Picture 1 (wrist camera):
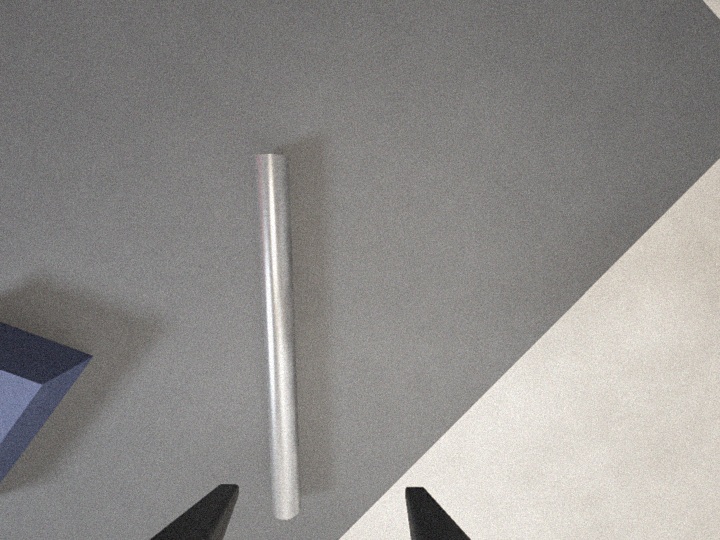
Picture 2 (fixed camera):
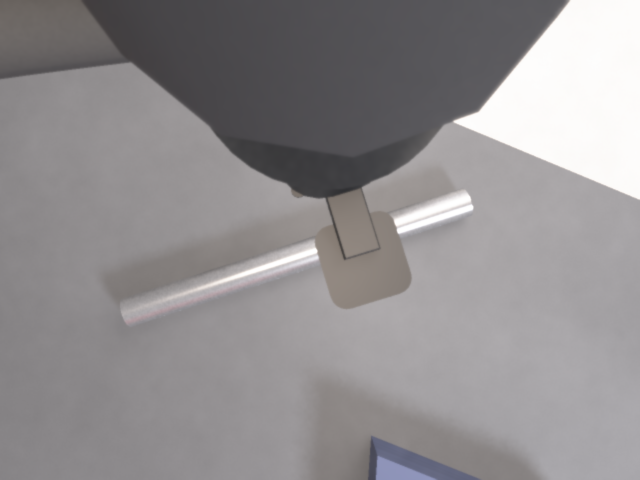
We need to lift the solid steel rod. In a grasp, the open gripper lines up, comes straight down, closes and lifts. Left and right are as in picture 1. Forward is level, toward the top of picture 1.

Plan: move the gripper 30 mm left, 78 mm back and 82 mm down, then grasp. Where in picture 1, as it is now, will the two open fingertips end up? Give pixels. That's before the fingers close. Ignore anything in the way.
(240, 499) and (338, 500)

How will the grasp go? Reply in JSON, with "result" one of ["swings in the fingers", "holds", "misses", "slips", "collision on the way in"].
{"result": "swings in the fingers"}

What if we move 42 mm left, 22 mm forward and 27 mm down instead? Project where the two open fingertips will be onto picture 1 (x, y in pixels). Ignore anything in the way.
(159, 395) and (300, 397)

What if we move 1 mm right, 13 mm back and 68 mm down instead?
(282, 416) and (391, 417)

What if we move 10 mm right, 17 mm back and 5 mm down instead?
(270, 519) and (428, 521)

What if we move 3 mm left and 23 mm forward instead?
(226, 432) and (397, 434)

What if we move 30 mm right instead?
(321, 489) and (487, 491)
